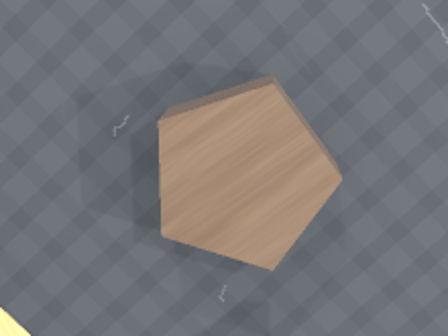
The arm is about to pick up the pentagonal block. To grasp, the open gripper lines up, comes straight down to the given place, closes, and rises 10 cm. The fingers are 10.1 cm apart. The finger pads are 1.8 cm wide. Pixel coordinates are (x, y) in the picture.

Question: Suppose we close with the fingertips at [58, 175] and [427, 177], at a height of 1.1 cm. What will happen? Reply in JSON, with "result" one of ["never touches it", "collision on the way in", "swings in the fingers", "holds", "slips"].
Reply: {"result": "holds"}
